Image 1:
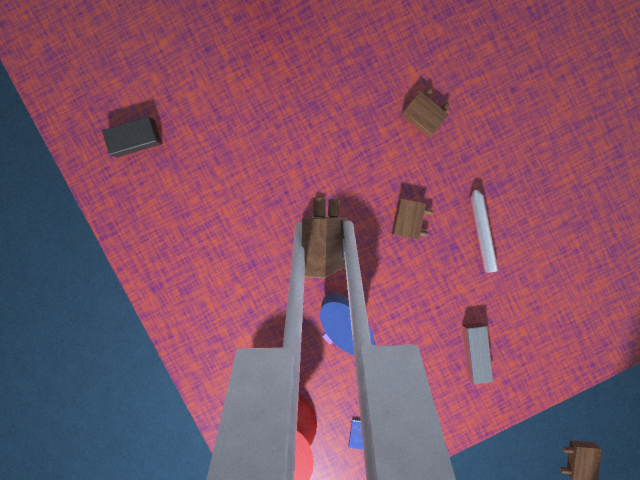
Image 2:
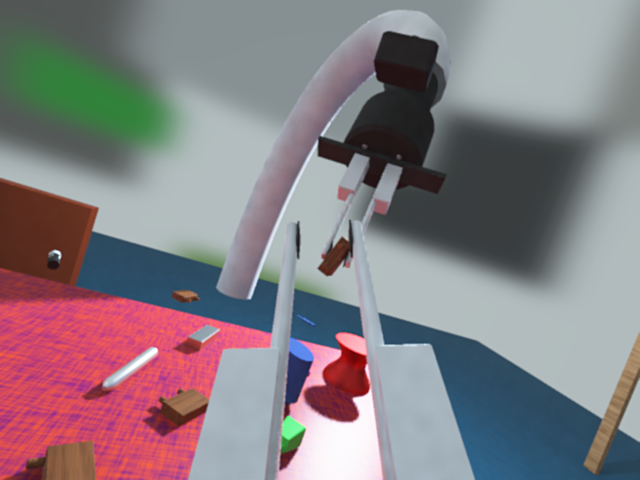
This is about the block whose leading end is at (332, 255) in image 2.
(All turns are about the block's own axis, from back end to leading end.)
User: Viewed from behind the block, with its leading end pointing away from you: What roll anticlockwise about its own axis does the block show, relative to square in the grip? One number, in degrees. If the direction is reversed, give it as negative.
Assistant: 18
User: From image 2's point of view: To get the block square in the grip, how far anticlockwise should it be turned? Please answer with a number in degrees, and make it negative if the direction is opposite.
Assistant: 18
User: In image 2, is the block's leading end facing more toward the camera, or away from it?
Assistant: Toward
